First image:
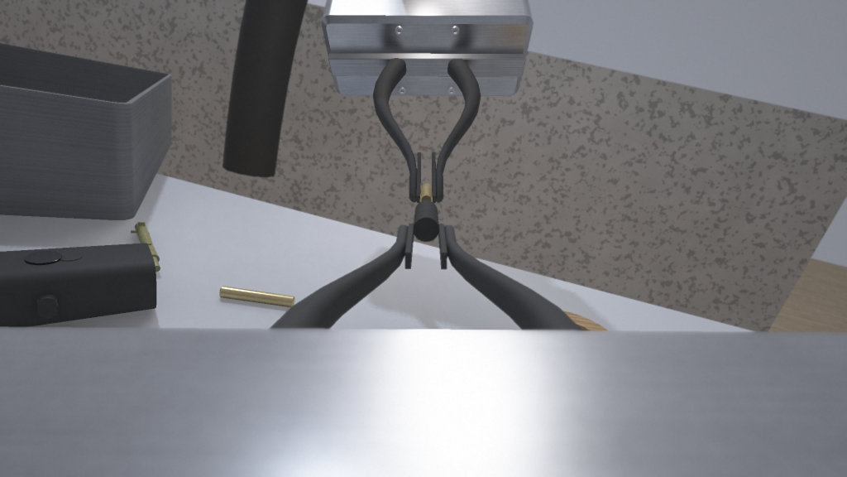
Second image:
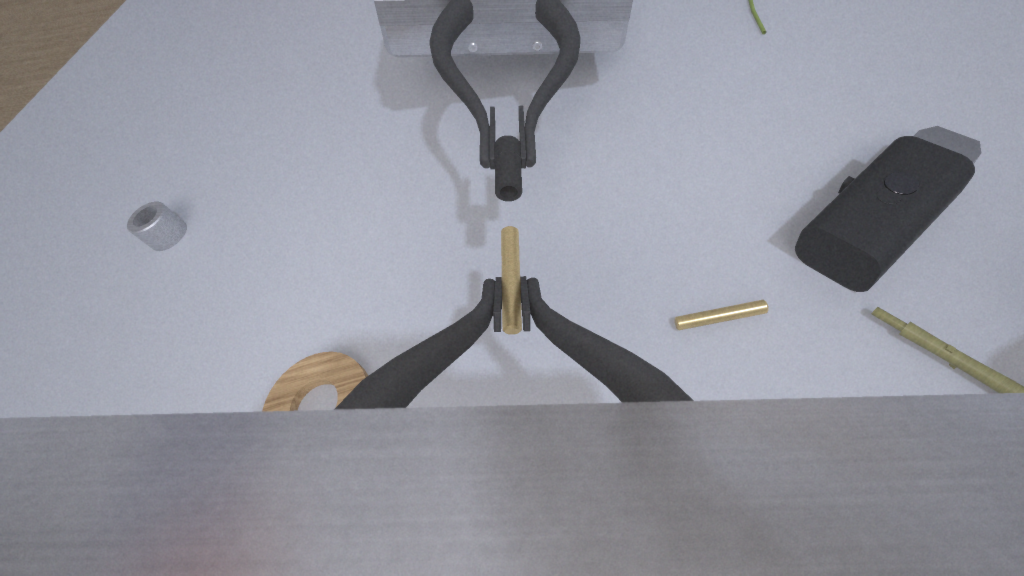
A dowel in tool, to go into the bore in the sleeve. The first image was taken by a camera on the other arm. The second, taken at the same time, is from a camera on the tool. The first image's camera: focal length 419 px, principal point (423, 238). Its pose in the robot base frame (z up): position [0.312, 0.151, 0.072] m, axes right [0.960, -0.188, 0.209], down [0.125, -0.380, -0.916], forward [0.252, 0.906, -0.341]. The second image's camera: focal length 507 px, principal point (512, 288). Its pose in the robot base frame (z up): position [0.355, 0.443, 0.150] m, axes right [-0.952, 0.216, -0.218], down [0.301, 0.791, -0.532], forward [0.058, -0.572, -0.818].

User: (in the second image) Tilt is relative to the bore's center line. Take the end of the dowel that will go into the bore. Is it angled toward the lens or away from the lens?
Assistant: Toward the lens
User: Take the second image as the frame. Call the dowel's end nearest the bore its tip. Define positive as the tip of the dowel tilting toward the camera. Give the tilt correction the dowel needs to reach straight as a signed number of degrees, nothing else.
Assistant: -4.7
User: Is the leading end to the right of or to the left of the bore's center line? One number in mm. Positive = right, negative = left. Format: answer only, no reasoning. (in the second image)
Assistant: 0.1
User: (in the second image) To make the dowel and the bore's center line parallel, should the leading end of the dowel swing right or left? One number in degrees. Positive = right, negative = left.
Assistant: 0.0
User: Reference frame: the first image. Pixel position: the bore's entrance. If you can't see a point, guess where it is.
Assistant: (426, 211)
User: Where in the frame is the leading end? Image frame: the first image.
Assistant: (426, 200)
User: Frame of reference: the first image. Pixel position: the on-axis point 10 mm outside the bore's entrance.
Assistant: (426, 204)
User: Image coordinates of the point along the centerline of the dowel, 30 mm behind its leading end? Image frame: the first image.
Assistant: (426, 190)
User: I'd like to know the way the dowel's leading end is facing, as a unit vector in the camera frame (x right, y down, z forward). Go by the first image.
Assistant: [-0.01, 0.27, -0.96]
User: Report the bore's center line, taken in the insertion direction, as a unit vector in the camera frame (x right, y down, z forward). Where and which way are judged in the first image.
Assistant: [-0.01, 0.34, -0.94]
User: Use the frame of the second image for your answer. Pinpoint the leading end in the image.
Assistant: (509, 230)
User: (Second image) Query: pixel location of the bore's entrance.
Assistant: (508, 192)
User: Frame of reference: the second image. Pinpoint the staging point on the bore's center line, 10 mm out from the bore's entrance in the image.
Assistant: (509, 213)
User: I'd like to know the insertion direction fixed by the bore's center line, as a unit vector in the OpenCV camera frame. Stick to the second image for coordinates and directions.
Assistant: [-0.02, -0.84, 0.55]
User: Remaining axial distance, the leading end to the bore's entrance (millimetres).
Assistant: 17.1 mm
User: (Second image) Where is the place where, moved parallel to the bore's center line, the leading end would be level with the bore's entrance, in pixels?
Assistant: (508, 192)
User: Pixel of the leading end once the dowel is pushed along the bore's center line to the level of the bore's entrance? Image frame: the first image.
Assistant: (426, 211)
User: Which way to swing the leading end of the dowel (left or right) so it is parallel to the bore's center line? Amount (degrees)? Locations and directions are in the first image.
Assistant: 0.0°
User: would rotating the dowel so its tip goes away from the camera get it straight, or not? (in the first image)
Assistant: yes
